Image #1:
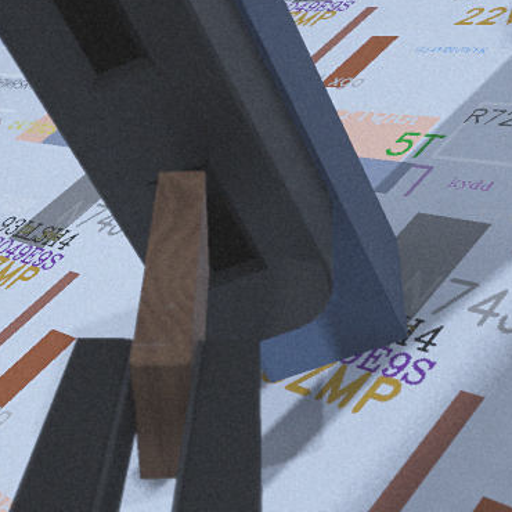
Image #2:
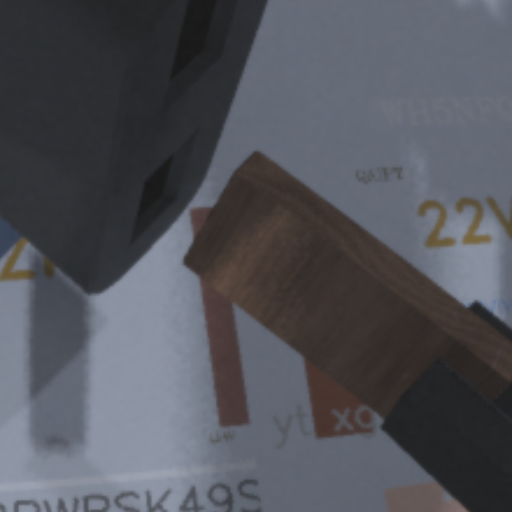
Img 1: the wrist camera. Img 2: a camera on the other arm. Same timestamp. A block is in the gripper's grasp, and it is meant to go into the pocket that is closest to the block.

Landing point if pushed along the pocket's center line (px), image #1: (190, 193)
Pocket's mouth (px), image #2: (162, 190)
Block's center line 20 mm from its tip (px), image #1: (177, 293)
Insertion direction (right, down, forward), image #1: [-0.02, -0.52, 0.85]

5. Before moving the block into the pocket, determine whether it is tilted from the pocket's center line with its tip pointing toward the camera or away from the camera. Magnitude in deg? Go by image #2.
1° toward
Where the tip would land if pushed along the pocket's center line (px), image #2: (169, 167)

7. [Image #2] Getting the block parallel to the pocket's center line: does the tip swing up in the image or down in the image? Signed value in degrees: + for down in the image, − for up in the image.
-3

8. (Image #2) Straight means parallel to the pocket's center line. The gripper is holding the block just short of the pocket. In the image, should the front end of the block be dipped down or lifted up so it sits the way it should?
up

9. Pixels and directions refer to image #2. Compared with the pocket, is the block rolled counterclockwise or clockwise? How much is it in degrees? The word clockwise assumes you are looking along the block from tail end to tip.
24° clockwise
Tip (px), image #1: (185, 222)
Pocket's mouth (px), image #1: (208, 227)

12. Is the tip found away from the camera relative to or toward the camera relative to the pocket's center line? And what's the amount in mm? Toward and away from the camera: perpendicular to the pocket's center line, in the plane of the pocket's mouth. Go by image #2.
6.9 mm toward

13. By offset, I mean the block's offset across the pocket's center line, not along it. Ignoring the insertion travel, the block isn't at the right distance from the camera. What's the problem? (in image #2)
It's too close to the camera.
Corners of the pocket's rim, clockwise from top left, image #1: (160, 189), (203, 173), (255, 264), (213, 279)
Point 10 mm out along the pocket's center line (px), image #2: (210, 232)
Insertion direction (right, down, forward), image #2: [-0.72, -0.64, 0.27]
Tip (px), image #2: (217, 207)
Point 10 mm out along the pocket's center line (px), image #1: (203, 260)
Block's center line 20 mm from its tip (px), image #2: (326, 289)

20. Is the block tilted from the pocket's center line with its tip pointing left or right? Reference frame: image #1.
Left
